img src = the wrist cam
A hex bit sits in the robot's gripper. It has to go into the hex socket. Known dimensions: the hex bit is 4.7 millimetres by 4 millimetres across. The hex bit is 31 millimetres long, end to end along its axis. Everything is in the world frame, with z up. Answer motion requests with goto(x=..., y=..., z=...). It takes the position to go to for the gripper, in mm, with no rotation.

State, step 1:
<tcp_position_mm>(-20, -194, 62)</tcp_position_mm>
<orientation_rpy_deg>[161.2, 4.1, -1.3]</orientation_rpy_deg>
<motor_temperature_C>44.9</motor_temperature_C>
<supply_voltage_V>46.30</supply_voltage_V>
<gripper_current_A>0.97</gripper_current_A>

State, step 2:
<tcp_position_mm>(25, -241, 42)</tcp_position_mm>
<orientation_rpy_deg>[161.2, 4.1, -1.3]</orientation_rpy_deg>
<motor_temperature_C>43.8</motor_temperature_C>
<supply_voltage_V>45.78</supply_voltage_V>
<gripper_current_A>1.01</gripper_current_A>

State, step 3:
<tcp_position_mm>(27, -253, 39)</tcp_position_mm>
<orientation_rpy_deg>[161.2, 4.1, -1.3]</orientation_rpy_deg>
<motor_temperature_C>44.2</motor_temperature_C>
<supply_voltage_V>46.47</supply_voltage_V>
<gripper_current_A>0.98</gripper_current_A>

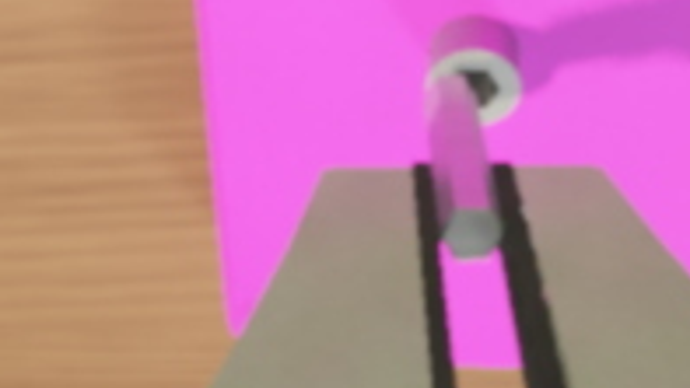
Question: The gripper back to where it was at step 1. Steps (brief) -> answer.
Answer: Now at (27, -253, 39)
Move by (-47, 59, 23)
x: 27 - 47 = -20
y: -253 + 59 = -194
z: 39 + 23 = 62
Final answer: goto(x=-20, y=-194, z=62)
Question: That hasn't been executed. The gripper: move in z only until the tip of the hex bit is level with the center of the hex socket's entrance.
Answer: goto(x=27, y=-253, z=36)
